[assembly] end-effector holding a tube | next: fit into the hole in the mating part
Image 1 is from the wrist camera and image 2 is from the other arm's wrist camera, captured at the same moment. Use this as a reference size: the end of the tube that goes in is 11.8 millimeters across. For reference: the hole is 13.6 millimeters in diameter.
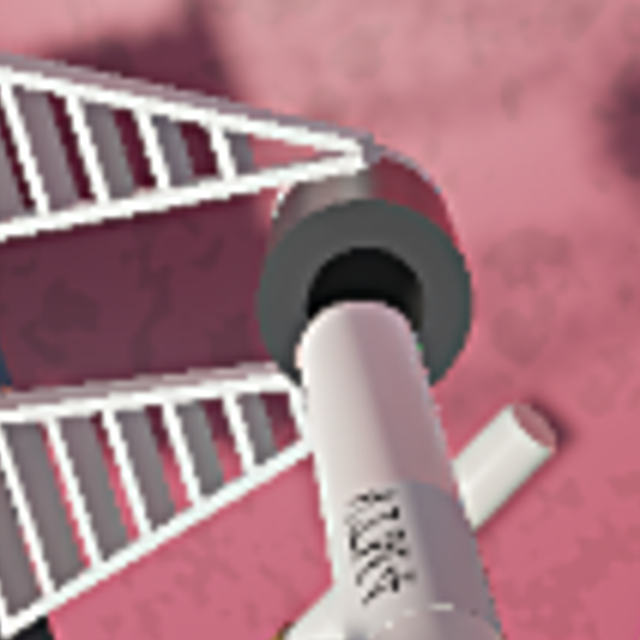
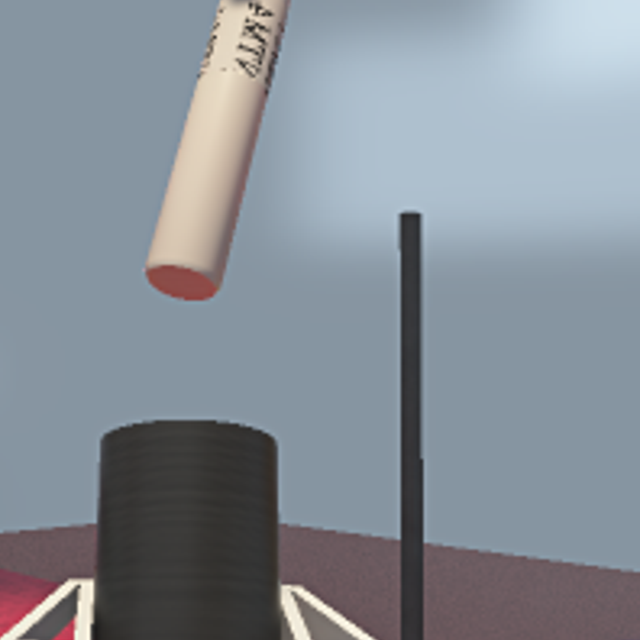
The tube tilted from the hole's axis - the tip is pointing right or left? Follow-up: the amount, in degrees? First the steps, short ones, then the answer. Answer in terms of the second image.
Tip at (181, 283)
50 mm back along its center line: (248, 28)
If it were straight, that would be at (185, 12)
The difference has a component of 63.4 px right
At about 5.91 px/mm, that's 63.4 / 5.91 = 10.7 mm
Its rear end leans asin(10.7 / 50) = 12° that way, so its tip points left
Answer: 12 degrees left
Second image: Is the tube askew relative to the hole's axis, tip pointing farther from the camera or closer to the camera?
closer
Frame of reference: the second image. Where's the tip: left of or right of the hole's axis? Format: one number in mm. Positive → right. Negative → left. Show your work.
Tip at (181, 283), hole at (188, 444)
Gap along the axis ≈ 24.3 mm
Pushed straight in, it lands at (178, 442)
Its miss has a component of 9.9 px left
Scale that way ≈ 7.15 px/mm
Offset = 9.9 / 7.15 = 1.4 mm
Answer: -1.4
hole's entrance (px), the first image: (365, 305)
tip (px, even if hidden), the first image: (357, 350)
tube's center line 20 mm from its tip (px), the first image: (379, 448)
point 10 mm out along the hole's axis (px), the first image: (367, 326)
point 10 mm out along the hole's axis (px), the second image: (189, 377)
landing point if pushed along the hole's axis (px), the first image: (354, 295)
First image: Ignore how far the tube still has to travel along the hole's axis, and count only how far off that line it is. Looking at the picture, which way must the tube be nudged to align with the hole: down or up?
Down
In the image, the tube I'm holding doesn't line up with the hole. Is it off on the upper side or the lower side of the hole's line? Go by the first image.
upper
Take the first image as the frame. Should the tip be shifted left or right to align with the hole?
right
